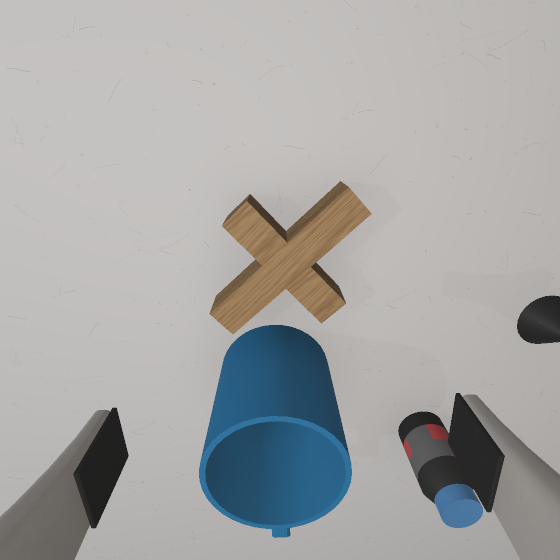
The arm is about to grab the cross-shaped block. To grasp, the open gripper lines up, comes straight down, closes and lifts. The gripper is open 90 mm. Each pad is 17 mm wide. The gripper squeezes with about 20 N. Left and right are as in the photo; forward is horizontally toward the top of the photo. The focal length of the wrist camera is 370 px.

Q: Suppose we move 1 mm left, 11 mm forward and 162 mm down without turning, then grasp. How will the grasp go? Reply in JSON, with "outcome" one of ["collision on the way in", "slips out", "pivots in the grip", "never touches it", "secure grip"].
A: {"outcome": "collision on the way in"}

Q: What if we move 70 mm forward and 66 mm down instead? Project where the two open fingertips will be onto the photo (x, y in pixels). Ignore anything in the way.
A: (161, 152) and (403, 141)

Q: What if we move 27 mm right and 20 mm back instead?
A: (225, 484) and (530, 472)

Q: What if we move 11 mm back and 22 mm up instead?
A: (95, 539) and (484, 523)

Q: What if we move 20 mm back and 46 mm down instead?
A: (173, 386) and (393, 376)

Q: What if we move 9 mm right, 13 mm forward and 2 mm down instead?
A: (153, 389) and (490, 375)

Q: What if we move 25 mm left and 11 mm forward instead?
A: (21, 399) and (363, 385)

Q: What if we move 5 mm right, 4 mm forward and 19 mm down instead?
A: (159, 377) and (441, 365)

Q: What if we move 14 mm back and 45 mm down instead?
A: (171, 374) and (395, 365)
